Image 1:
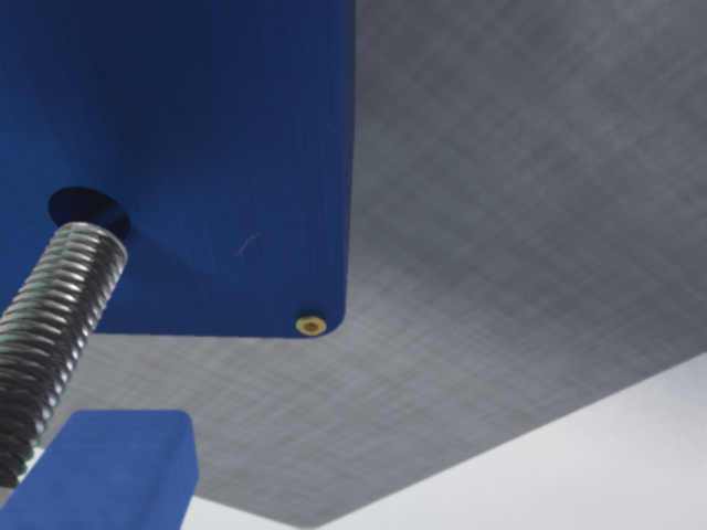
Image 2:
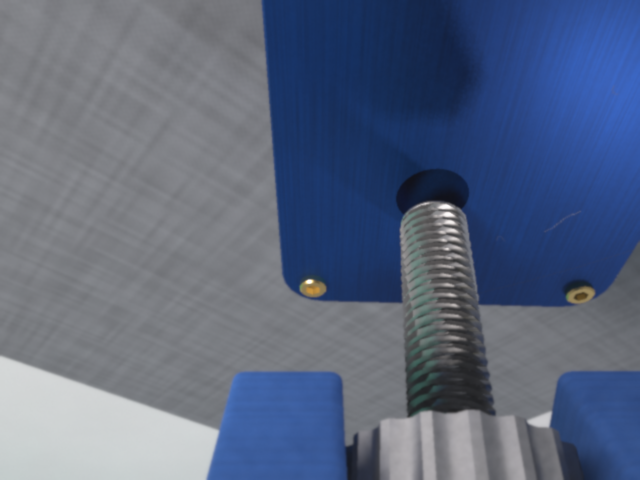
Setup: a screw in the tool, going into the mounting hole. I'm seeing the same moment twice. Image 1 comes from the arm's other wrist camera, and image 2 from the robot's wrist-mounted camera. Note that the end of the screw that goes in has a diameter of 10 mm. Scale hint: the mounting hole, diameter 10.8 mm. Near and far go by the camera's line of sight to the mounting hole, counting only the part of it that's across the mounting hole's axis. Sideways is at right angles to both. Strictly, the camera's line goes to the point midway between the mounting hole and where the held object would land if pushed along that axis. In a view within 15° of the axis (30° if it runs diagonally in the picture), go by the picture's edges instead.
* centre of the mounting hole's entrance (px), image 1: [89, 217]
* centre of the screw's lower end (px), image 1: [93, 246]
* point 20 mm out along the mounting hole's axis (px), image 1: [30, 336]
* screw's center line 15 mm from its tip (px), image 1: [44, 333]
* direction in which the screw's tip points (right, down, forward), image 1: [0.08, -0.72, 0.69]
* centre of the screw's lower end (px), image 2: [432, 223]
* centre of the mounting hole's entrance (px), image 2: [432, 196]
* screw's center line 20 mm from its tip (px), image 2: [443, 334]
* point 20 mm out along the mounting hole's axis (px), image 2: [450, 304]
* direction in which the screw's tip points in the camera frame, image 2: [0.08, -0.72, 0.69]
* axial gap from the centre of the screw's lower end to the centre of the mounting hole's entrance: 2.5 mm
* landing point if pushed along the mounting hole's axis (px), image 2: [430, 212]
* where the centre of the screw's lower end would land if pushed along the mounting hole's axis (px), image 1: [98, 234]
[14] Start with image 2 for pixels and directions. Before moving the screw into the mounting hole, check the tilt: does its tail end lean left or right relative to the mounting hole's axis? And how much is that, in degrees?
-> left, 3 degrees
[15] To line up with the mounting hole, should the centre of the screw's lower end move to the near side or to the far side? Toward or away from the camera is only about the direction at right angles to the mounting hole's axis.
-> near side
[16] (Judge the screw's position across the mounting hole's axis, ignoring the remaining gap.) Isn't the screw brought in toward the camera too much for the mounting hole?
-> No
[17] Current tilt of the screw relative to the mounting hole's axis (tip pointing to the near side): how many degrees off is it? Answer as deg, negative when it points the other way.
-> -1
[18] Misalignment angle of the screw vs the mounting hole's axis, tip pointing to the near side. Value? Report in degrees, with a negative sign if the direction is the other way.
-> -1
